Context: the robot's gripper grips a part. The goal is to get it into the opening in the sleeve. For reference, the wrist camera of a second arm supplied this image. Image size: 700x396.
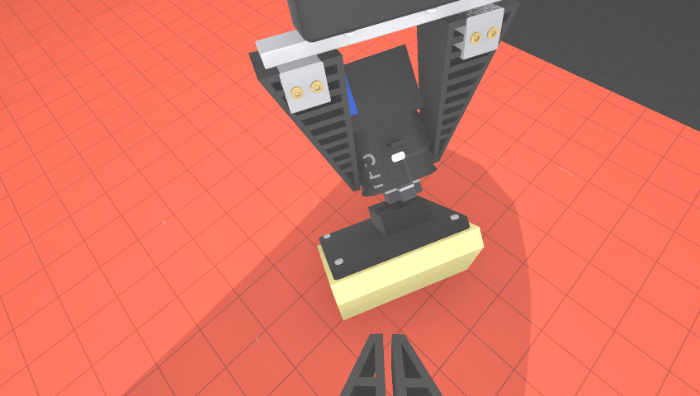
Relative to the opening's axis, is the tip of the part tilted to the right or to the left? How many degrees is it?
2.2 degrees right
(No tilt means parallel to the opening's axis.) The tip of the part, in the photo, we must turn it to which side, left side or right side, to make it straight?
left
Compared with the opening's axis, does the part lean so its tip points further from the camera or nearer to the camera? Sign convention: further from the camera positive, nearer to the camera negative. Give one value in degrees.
-1.2
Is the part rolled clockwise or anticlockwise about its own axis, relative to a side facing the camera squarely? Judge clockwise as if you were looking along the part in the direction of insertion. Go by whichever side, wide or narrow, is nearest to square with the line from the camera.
Anticlockwise
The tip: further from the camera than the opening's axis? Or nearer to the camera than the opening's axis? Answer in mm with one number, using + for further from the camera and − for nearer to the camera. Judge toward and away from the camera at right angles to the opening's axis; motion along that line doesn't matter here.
1
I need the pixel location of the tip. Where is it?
[404, 196]
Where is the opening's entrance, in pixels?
[396, 203]
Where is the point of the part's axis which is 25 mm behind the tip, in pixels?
[390, 156]
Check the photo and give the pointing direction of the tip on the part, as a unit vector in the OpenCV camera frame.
[0.33, 0.92, 0.20]
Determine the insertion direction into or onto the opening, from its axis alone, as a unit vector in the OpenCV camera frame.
[0.30, 0.93, 0.23]
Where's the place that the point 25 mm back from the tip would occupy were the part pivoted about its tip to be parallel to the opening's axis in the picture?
[392, 155]
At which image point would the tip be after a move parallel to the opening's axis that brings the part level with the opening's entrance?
[405, 200]
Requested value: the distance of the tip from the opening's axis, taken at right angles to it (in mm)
6
